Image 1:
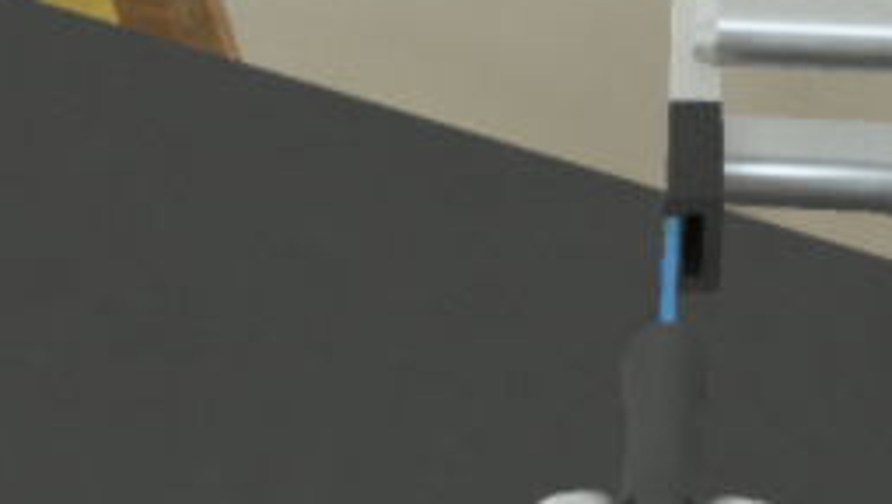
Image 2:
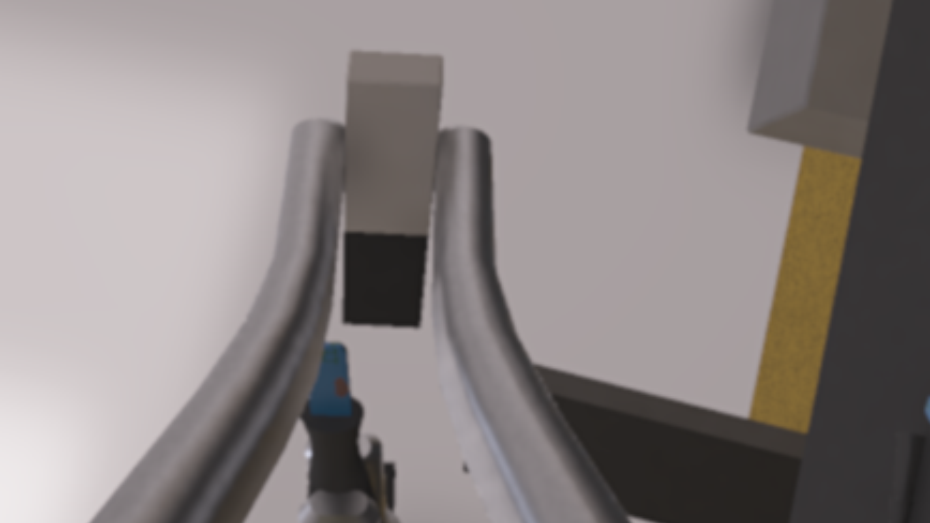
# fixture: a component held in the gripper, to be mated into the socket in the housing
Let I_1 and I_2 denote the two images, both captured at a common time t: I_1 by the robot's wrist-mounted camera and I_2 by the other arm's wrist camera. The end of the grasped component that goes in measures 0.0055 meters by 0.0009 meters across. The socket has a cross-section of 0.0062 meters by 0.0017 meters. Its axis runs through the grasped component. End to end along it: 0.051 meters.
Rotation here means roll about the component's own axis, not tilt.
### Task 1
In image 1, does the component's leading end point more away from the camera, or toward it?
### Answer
away
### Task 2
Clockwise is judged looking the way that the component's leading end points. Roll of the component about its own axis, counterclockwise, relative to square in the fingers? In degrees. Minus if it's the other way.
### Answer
0.0
